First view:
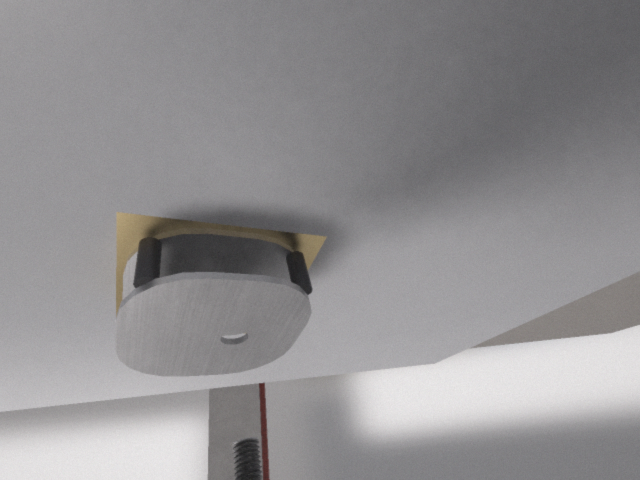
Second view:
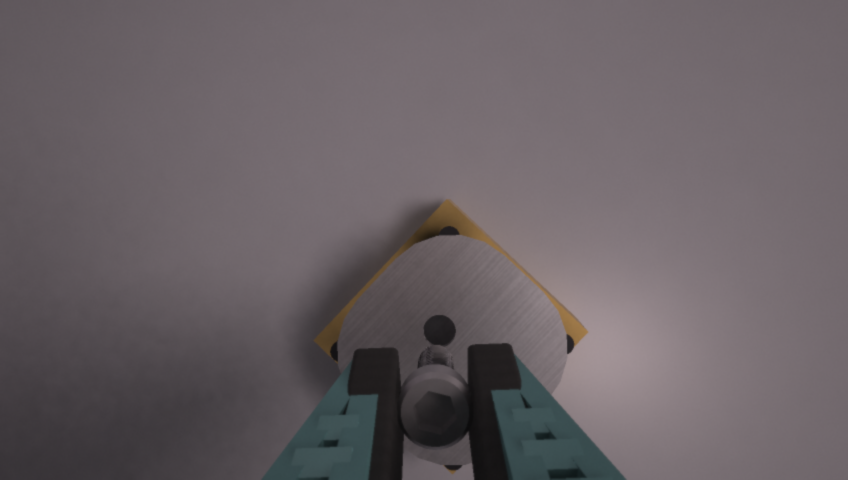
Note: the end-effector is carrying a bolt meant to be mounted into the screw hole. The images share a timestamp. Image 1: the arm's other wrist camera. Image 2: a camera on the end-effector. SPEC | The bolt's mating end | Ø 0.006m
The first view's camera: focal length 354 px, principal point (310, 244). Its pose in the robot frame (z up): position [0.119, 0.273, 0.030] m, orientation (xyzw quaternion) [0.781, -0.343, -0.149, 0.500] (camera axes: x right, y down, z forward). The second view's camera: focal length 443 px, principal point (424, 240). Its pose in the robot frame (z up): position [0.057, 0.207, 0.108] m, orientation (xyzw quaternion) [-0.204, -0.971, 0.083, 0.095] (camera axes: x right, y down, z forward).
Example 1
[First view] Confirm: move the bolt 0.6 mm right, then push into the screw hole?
Not yet. That move goes the wrong way. Move the bolt 0.6 mm left. Then slide it straight in.
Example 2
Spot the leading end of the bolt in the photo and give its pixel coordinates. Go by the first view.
(245, 441)
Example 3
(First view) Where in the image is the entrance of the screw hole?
(234, 337)
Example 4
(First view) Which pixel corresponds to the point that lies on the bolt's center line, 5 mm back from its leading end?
(247, 466)
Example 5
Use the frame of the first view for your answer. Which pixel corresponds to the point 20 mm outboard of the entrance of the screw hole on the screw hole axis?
(240, 414)
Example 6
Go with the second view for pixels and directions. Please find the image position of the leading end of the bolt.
(435, 361)
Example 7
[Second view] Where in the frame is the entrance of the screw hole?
(439, 331)
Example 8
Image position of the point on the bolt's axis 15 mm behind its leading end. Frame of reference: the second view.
(435, 390)
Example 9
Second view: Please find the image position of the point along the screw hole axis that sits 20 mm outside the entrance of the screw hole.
(439, 352)
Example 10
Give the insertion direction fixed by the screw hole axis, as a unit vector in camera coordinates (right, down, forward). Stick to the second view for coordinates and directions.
[0.03, 0.01, 1.00]
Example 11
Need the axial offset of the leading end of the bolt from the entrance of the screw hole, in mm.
25.9
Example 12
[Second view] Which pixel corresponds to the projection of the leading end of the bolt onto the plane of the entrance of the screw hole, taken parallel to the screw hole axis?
(436, 331)
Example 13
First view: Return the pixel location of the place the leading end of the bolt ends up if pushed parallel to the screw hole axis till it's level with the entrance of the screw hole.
(236, 336)
